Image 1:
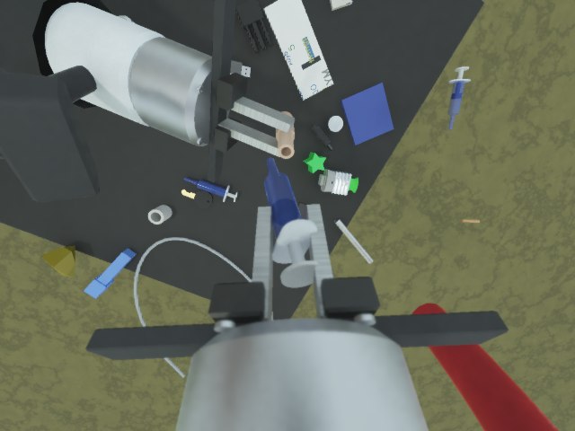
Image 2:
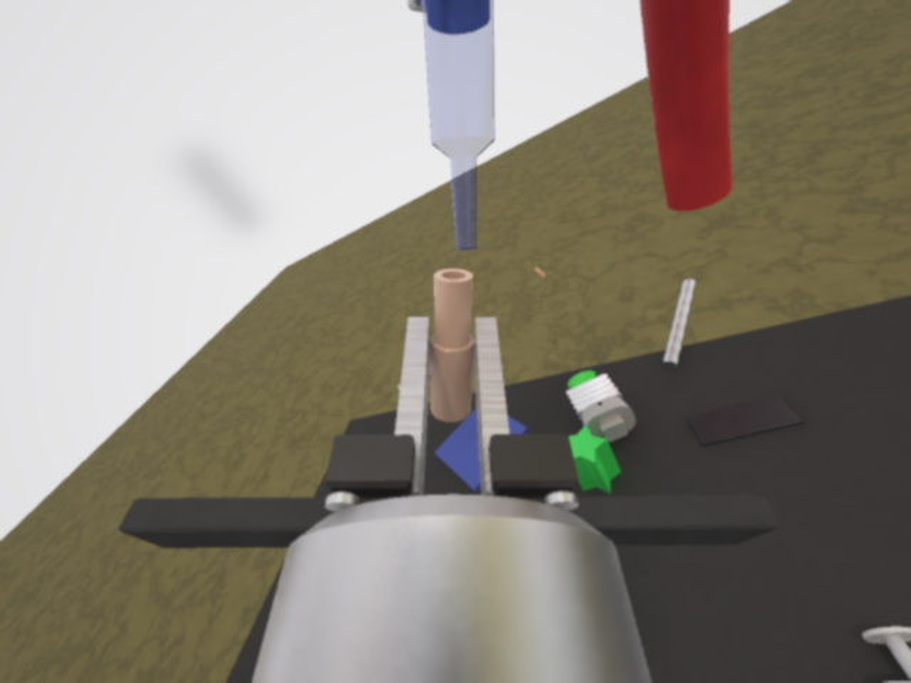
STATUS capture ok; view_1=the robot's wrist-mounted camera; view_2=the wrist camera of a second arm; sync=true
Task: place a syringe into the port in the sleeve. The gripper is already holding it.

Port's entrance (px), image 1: x=286, y=151
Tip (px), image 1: x=270, y=160
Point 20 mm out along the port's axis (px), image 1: x=287, y=170
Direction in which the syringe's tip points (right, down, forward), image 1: [-0.20, -0.70, 0.68]
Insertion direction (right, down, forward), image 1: [-0.03, -0.73, 0.68]
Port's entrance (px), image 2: x=453, y=275
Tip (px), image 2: x=466, y=248
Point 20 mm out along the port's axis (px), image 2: x=455, y=196
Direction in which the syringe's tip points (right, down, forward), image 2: [0.05, 0.94, 0.35]
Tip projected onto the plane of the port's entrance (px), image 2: x=465, y=288
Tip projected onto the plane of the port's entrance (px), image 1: x=270, y=152
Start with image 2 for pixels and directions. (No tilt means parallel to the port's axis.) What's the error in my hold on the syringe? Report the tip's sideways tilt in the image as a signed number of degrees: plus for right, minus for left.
4°
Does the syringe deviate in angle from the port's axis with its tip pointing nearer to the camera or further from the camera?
Nearer
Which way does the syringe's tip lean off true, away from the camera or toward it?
Toward
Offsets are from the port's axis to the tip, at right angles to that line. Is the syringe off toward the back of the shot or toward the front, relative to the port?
Toward the front
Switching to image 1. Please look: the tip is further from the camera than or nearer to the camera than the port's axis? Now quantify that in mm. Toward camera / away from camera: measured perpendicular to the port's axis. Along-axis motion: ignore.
Further, 0.4 mm
